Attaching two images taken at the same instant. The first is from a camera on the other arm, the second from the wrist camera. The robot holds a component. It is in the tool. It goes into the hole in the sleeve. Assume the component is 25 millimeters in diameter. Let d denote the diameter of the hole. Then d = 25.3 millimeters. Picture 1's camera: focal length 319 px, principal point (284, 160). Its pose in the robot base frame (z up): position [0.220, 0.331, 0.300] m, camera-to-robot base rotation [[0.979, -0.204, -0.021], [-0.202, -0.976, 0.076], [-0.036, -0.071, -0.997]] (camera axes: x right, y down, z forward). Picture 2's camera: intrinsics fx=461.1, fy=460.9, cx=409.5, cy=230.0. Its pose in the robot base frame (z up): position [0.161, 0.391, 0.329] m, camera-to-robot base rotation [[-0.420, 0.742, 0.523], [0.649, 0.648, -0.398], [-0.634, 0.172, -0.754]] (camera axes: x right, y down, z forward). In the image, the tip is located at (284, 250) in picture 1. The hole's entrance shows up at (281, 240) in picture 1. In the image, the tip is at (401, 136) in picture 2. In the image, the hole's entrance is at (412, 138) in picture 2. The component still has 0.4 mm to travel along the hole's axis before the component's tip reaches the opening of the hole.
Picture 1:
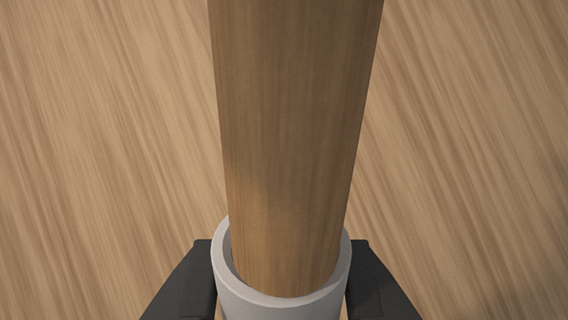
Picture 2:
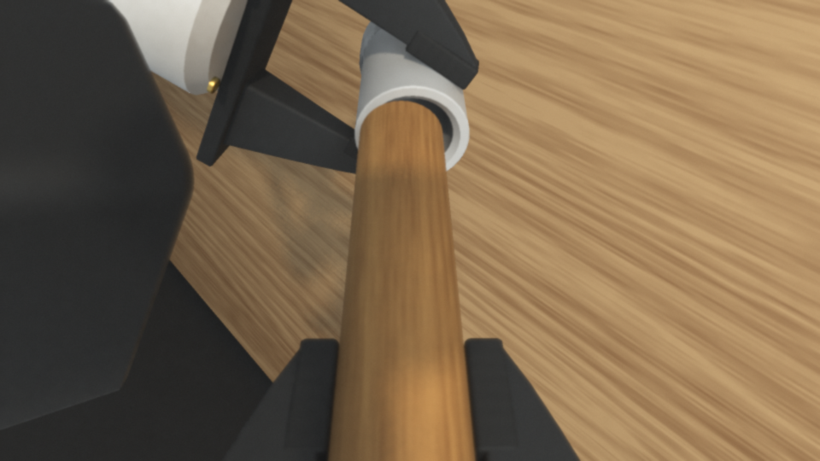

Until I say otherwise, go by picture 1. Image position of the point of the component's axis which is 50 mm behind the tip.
(293, 31)

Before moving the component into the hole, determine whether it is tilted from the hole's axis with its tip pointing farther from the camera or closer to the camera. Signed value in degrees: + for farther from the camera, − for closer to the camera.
-0.9

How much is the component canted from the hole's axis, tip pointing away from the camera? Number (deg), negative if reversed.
-0.9

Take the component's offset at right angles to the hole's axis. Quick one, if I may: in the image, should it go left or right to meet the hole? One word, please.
left

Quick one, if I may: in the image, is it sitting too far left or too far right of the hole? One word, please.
right

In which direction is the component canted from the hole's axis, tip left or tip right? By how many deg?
Left, 1.1 degrees

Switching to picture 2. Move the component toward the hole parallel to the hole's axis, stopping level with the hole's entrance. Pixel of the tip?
(401, 136)

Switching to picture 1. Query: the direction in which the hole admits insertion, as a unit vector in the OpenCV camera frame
[-0.01, 0.82, 0.58]

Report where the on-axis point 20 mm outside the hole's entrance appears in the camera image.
(281, 177)

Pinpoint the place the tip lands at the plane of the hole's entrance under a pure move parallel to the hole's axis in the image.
(284, 251)

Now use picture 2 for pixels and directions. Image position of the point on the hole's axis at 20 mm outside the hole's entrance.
(413, 182)

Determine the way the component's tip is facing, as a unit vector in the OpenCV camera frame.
[-0.01, -0.75, 0.66]

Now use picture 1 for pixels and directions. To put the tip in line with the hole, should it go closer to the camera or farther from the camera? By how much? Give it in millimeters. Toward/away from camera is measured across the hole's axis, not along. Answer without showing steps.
Farther, 3 mm

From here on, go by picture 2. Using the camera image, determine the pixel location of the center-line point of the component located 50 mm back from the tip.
(401, 270)
